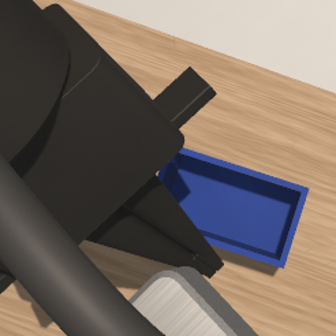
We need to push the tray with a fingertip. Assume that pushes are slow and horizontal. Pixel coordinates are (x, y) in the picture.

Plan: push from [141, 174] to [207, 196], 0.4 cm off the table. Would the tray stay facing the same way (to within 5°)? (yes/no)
yes
